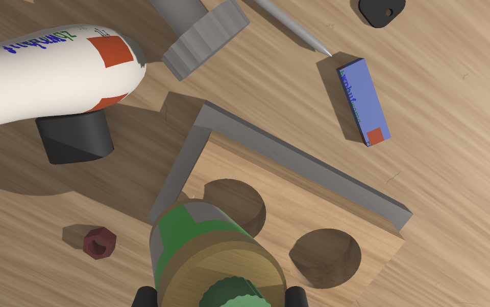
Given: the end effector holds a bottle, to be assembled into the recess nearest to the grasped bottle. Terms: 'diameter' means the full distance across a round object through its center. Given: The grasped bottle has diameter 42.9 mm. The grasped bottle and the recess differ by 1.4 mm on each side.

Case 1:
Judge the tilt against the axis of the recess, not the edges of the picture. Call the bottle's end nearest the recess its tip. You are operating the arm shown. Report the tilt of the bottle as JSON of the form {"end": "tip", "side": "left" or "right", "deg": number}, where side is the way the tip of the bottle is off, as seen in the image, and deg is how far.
{"end": "tip", "side": "left", "deg": 16}
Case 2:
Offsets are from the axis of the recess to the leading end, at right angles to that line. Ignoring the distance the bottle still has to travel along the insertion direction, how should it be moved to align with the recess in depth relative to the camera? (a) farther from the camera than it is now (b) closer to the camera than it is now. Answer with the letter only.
b
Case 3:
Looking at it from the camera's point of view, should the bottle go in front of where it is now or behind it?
front
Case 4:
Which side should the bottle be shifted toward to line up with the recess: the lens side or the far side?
the lens side
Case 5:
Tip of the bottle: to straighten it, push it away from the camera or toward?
Toward
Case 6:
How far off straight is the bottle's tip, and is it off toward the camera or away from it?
20°, away from the camera
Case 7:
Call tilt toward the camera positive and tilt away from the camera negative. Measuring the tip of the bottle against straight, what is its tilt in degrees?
-20°
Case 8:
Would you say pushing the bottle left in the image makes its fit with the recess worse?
Yes
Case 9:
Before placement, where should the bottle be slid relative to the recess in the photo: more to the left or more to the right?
It should be slid more to the right.
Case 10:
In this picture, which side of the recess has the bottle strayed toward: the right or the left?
It has strayed toward the left.
